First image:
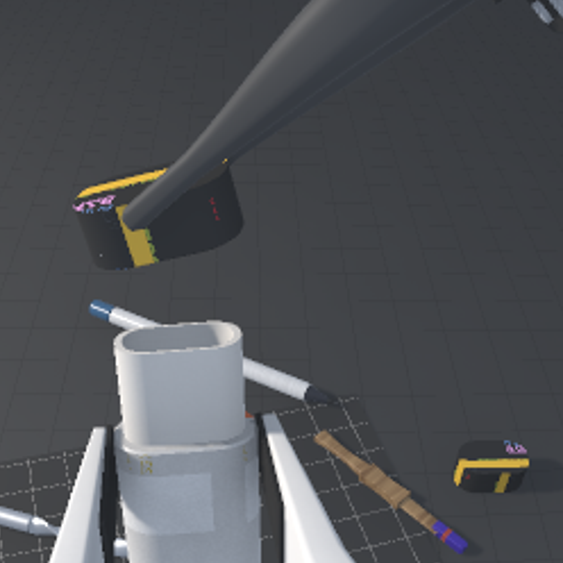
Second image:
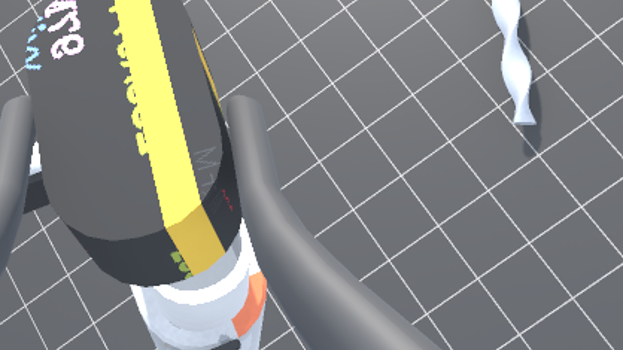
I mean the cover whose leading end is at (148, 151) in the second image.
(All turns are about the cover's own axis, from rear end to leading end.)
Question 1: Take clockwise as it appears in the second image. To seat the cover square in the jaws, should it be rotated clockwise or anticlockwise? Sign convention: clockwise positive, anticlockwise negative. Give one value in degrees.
+11
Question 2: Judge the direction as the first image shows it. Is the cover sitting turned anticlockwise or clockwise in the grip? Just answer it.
anticlockwise
